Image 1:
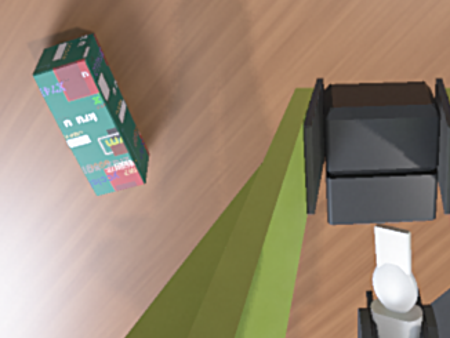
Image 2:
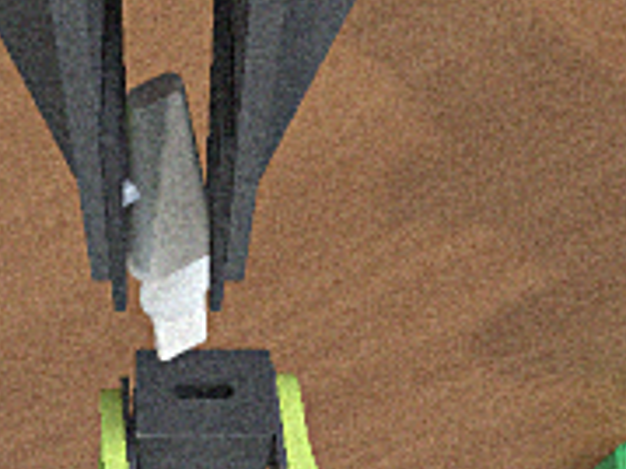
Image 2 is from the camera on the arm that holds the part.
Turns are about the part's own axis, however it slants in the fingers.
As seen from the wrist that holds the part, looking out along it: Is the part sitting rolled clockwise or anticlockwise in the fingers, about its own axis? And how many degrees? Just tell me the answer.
anticlockwise, 29 deg
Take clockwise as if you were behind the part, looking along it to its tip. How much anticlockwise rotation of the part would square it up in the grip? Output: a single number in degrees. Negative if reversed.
-29
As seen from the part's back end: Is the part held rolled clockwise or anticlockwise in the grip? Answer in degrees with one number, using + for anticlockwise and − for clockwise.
29
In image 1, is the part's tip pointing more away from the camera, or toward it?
toward
